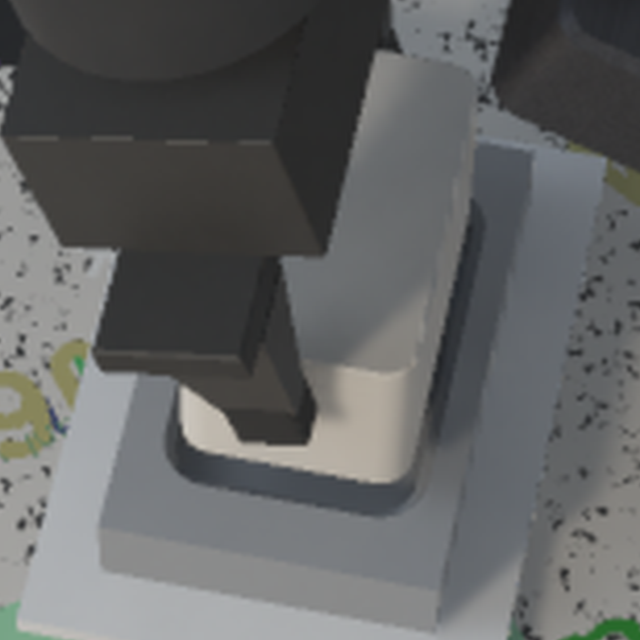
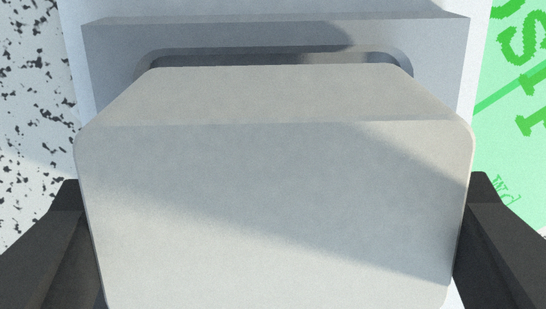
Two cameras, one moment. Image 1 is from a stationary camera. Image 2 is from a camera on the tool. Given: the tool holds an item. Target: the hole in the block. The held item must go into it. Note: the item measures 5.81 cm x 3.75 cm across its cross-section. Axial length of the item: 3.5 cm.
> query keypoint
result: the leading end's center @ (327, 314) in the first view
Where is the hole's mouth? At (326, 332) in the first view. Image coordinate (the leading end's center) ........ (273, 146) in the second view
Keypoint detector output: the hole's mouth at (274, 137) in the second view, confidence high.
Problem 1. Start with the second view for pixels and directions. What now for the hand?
It's lined up and straight, so push it straight in.

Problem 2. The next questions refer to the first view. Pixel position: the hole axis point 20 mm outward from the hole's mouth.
(328, 268)

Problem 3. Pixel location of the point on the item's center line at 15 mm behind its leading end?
(328, 267)

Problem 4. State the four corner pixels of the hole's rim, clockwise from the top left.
(247, 158), (479, 200), (409, 513), (168, 467)

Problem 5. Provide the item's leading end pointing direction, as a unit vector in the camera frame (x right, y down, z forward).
[0.00, 0.42, 0.91]

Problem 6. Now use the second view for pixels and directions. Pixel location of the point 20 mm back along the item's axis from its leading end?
(274, 187)

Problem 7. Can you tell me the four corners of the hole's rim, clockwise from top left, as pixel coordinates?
(137, 57), (407, 52), (391, 206), (159, 210)

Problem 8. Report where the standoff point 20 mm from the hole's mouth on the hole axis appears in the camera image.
(274, 174)

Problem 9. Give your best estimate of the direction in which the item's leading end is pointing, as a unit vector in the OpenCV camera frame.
[-0.01, -0.40, 0.92]

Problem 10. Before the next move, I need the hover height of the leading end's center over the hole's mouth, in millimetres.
5.5

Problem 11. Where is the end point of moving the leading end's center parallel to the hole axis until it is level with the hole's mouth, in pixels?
(273, 137)

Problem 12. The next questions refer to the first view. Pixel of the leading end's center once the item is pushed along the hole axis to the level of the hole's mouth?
(327, 331)
